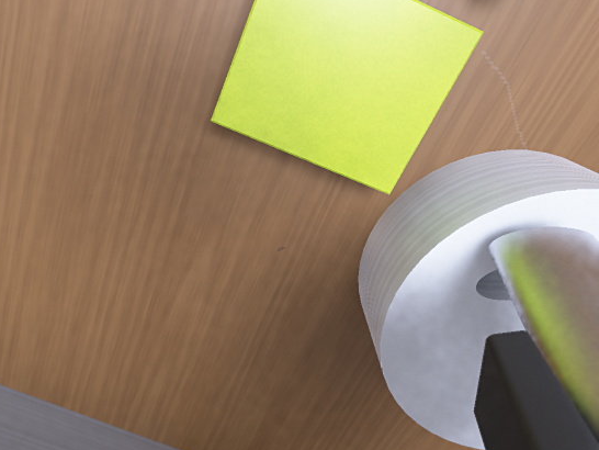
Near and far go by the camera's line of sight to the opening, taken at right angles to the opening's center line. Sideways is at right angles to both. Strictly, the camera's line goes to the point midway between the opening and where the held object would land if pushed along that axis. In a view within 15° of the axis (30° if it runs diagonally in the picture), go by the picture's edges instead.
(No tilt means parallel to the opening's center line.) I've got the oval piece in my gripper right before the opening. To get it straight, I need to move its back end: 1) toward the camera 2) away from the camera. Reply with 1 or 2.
2

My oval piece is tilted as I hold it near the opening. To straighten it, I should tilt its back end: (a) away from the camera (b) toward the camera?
a

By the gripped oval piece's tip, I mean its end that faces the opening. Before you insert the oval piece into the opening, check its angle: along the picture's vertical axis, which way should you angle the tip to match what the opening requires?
Down

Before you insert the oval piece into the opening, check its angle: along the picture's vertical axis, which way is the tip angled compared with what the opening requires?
Up

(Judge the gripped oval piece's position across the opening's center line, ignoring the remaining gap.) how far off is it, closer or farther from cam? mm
closer, 9.7 mm

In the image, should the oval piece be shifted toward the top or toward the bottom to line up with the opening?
Toward the bottom
